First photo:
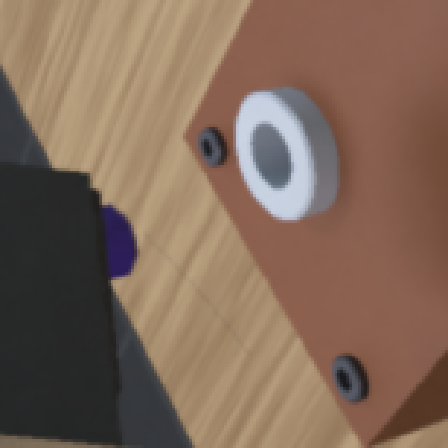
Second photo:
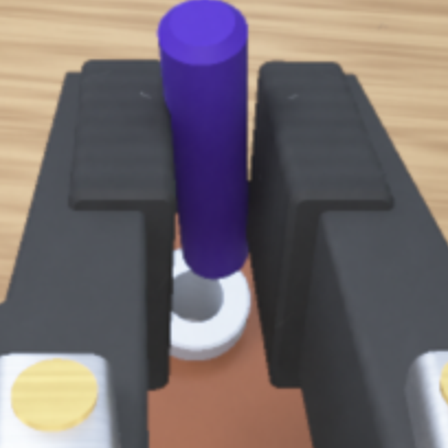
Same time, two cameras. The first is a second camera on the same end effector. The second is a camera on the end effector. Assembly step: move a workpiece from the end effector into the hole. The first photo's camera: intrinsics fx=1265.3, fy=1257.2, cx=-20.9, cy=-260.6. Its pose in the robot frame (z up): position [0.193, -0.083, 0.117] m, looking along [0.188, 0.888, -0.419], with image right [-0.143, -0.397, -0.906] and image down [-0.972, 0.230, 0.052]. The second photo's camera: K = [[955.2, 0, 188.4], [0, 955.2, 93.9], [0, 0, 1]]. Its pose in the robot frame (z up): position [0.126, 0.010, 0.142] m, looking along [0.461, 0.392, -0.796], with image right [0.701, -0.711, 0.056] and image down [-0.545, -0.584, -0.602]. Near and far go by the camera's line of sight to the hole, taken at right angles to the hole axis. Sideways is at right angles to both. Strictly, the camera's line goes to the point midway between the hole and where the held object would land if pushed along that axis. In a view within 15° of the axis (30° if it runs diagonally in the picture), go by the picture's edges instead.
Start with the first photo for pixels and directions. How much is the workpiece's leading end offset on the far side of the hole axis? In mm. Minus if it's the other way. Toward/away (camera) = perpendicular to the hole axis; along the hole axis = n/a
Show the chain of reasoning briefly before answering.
The first photo: tip at (126, 237), hole at (270, 155)
The second photo: tip at (215, 254), hole at (195, 295)
Let g be the gap along the axis, d the offset away from the first photo's camera, and s the offset downward in the first photo
s ≈ 4.6 mm
In the first photo it looks 16.5 mm out along the axis: 0.82 g + 0.57 d - 0.01 s = 16.5
In the second photo it looks 1.5 mm across the axis (right is positive): -0.91 d - 0.42 s = 1.5
Solving: g = 22.8 mm, d = -3.8 mm
Final answer: -3.8
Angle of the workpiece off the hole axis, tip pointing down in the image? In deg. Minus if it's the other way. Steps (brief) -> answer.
Tip at (126, 237)
10 mm back along its center line: (37, 262)
If it were straight, that would be at (40, 259)
The difference has a component of 3.1 px down in the image
At about 10.76 px/mm, that's 3.1 / 10.76 = 0.3 mm
Its rear end leans asin(0.3 / 10) = 2° that way, so its tip points up in the image
Final answer: -2
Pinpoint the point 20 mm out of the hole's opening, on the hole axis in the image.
(120, 191)
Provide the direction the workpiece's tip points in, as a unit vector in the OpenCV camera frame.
[0.93, -0.12, 0.34]
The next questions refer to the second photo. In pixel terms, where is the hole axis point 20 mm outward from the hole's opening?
(206, 218)
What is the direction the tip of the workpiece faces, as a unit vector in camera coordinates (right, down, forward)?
[0.05, 0.63, 0.78]
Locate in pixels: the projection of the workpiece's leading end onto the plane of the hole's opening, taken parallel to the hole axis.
(201, 339)
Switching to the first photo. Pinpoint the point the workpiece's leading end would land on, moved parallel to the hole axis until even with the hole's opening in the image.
(302, 192)
